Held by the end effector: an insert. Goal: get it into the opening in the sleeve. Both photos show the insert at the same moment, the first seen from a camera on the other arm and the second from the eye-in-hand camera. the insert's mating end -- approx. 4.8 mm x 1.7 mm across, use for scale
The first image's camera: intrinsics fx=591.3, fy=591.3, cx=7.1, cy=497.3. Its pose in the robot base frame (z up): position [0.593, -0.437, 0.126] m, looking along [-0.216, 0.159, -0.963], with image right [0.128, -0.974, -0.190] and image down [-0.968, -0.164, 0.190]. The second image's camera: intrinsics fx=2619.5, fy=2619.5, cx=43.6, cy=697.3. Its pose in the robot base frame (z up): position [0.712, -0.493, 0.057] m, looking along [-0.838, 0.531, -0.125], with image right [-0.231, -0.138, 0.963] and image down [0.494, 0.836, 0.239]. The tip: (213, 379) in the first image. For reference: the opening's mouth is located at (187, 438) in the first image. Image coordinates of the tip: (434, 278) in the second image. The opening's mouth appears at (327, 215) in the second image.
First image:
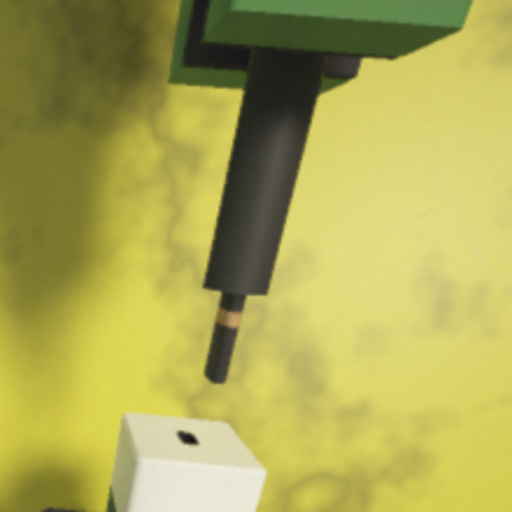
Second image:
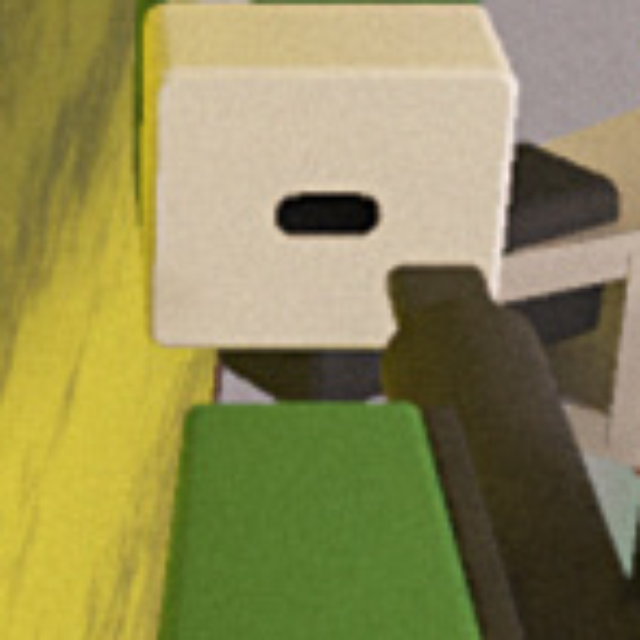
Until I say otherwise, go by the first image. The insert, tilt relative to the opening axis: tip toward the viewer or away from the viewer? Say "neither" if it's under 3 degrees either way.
neither
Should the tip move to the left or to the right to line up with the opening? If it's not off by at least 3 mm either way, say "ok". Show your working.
Tip at (213, 379), opening at (187, 438)
Gap along the axis ≈ 8.6 mm
Pushed straight in, it lands at (197, 450)
Its miss has a component of 12.1 px to the right
Scale that way ≈ 8.52 px/mm
Offset = 12.1 / 8.52 = 1.4 mm
So: ok
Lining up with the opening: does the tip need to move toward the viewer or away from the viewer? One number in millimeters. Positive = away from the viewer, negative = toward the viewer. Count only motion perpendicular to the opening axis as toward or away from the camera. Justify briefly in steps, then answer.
The first image: tip at (213, 379), opening at (187, 438)
The second image: tip at (434, 278), opening at (327, 215)
Let g be the gap along the axis, d the offset away from the first image's camera, and s the offset to the right in the first image
s ≈ 1.4 mm
In the first image it looks 7.0 mm out along the axis: 0.95 g + 0.3 d = 7.0
In the second image it looks 4.1 mm across the axis (right is positive): -0.85 d + 0.52 s = 4.1
Solving: g = 8.6 mm, d = -4.0 mm
So: 4.0
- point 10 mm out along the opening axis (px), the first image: (205, 358)
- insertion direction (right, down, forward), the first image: [-0.08, 0.90, 0.43]
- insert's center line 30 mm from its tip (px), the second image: (534, 603)
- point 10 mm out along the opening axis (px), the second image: (347, 296)
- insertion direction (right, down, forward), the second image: [0.00, -0.54, 0.84]
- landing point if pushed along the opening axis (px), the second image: (412, 209)
